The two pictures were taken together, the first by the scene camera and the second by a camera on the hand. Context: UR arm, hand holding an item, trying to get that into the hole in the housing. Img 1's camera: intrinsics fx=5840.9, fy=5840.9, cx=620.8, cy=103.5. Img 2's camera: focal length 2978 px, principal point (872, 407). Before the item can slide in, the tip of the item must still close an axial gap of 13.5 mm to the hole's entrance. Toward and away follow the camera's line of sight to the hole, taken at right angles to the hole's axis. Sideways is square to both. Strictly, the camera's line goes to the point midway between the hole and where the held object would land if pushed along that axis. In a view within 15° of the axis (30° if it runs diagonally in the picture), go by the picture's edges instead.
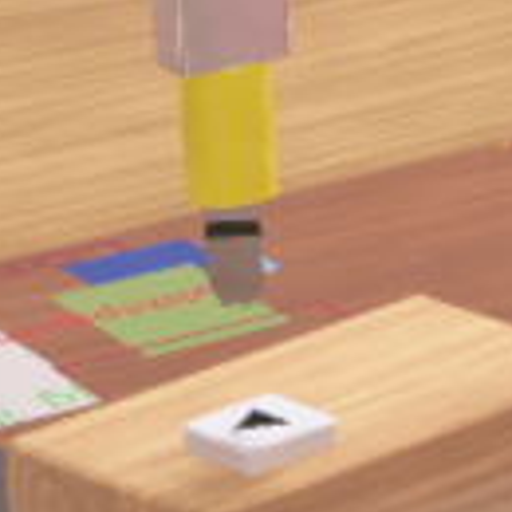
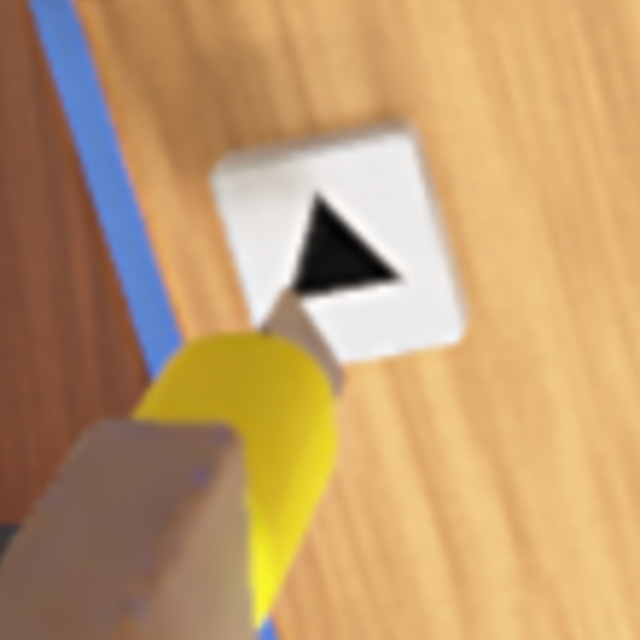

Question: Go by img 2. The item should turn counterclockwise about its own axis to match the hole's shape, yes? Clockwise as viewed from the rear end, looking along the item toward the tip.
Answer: Yes

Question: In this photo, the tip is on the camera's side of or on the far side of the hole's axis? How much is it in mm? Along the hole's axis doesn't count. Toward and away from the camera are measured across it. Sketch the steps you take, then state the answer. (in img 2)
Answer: Img 2: tip at (298, 326), hole at (336, 258)
Img 1: tip at (238, 302), hole at (259, 420)
Let g be the gap along the axis, d the offset away from img 2's camera, and s the offset to the right in img 2
s ≈ 0.0 mm
In img 2 it looks 4.0 mm out along the axis: 0.4 g + 0.92 d = 4.0
In img 1 it looks 12.6 mm out along the axis: 0.93 g - 0.02 d + 0.36 s = 12.6
Solving: g = 13.5 mm, d = -1.5 mm
Answer: Camera's side, 1.5 mm

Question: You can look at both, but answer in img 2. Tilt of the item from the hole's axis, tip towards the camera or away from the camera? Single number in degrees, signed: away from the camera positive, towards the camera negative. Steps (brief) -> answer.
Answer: Tip at (298, 326)
30 mm back along its center line: (158, 588)
If it were straight, that would be at (158, 588)
The difference has a component of 0.0 px towards the camera
At about 20.56 px/mm, that's 0.0 / 20.56 = 0.0 mm
Its rear end leans asin(0.0 / 30) = 0° that way
Answer: 0
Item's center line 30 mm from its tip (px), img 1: (221, 33)
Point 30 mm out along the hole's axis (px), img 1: (242, 154)
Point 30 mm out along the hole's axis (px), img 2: (216, 482)
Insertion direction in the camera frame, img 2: [0.02, -0.40, 0.92]
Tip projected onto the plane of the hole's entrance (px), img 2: (346, 237)
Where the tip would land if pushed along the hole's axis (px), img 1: (245, 421)
